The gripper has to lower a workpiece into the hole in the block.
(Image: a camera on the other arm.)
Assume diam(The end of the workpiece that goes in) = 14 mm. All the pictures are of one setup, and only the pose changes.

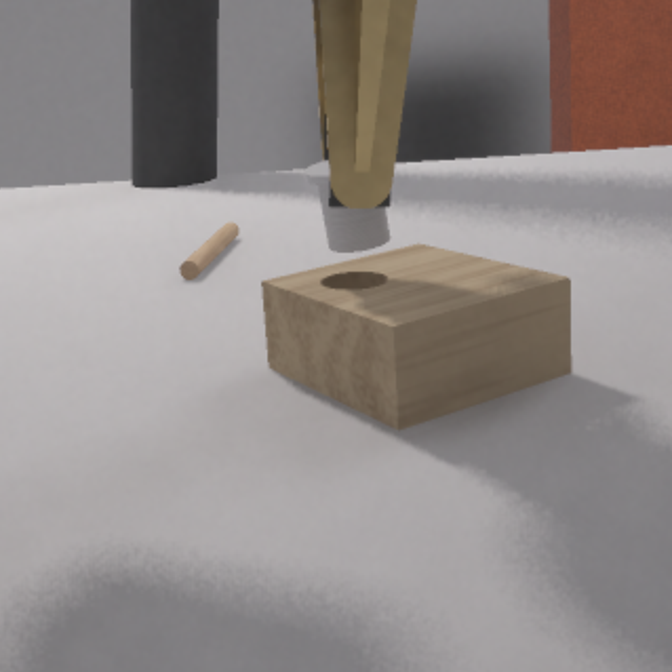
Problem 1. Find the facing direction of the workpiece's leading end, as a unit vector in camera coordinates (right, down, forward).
[0.21, 0.95, 0.24]

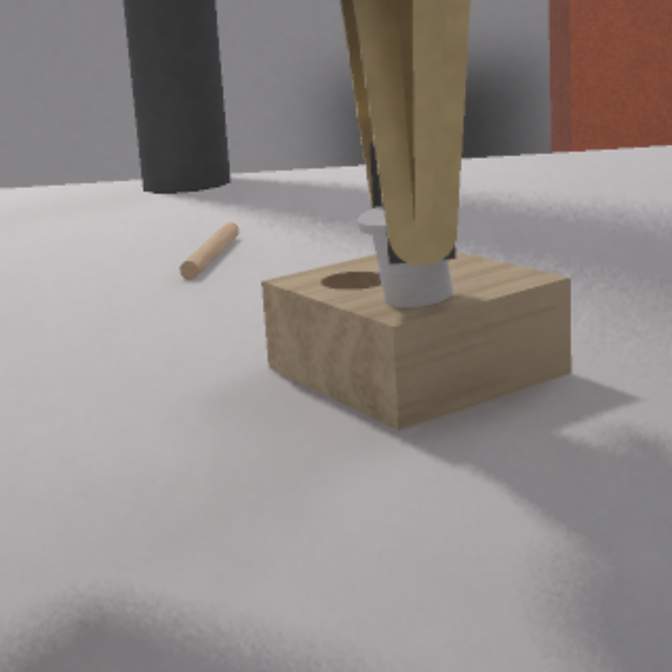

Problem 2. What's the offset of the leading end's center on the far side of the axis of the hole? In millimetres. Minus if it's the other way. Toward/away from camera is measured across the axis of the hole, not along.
-17.9

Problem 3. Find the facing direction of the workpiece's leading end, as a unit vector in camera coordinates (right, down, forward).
[0.23, 0.95, 0.22]

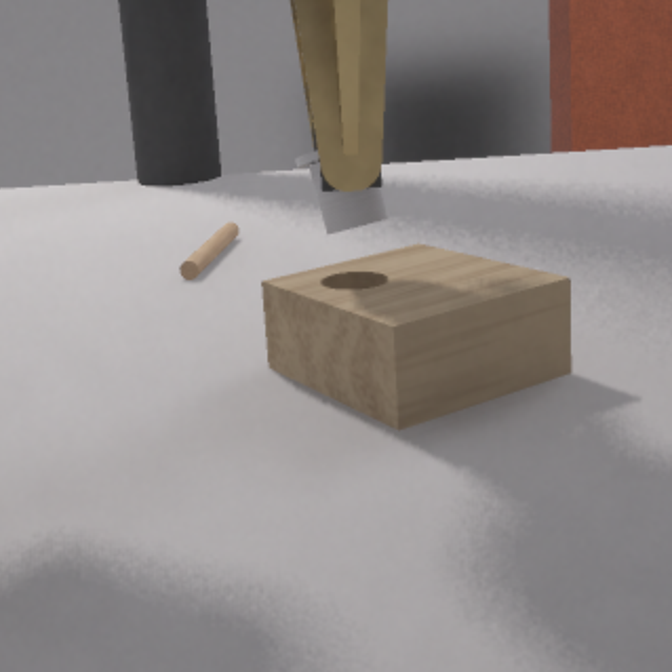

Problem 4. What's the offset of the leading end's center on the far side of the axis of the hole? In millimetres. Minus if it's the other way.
-1.4

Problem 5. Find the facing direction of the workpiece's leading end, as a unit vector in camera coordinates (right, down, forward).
[0.26, 0.97, -0.03]

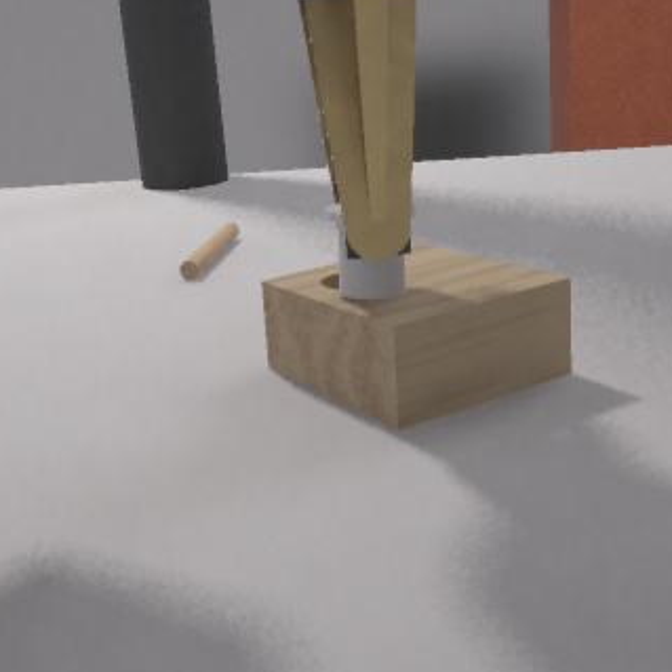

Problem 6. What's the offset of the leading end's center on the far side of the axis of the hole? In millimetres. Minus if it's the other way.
-12.7

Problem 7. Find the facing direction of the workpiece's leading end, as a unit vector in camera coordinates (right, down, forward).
[0.06, 0.98, 0.18]
